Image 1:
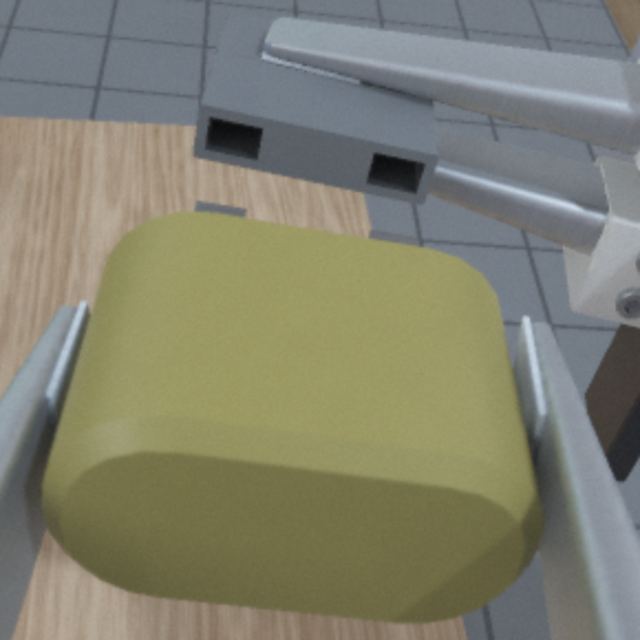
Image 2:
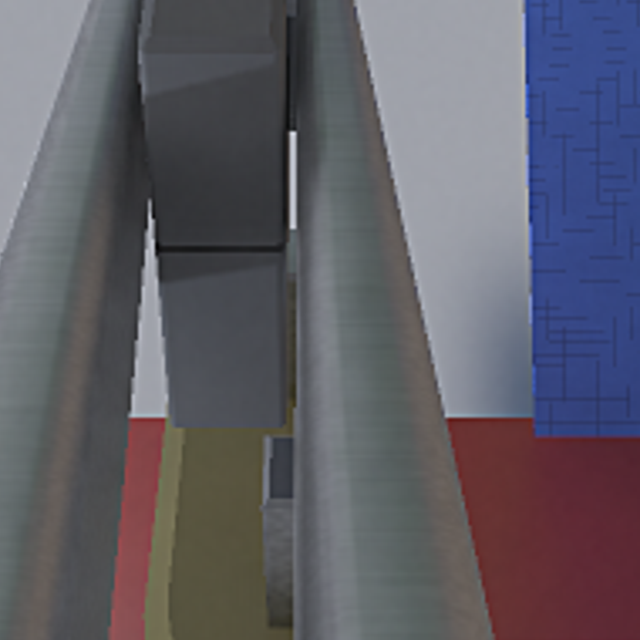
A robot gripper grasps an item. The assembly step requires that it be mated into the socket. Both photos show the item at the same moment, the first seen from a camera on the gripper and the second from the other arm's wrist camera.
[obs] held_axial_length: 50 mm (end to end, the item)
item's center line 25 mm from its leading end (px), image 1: [302, 359]

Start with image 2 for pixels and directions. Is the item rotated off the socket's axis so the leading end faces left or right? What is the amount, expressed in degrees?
1° left

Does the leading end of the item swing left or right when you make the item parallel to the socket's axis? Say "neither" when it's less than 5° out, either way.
neither
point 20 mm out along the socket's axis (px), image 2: [243, 412]
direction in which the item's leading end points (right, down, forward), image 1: [-0.02, -0.67, 0.74]
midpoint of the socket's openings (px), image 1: [315, 156]
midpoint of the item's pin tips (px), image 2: [293, 350]

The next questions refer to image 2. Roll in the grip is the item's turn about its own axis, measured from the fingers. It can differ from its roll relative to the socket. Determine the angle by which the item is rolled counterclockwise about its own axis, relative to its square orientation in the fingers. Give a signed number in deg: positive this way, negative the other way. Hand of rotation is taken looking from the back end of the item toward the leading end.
-10

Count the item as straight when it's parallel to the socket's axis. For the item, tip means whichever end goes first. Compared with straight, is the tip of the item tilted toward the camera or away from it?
The tip is tilted 2° away from the camera.

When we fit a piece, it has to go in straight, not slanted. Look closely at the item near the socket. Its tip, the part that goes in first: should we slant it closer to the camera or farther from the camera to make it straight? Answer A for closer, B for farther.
A
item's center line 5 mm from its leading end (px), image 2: [294, 392]
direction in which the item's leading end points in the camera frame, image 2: [-0.02, -0.82, -0.57]
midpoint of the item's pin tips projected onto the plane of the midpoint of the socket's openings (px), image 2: [292, 249]
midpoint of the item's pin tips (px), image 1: [306, 230]
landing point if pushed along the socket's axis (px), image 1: [311, 184]

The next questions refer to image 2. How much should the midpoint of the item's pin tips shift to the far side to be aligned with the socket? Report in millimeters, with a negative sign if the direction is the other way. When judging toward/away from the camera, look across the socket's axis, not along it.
0.4

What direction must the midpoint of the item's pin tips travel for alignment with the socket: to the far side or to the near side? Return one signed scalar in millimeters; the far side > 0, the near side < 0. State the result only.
0.4
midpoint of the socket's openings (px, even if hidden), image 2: [236, 246]
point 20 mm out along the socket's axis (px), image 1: [307, 238]

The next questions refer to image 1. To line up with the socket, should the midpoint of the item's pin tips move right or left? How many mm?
0.2 mm right
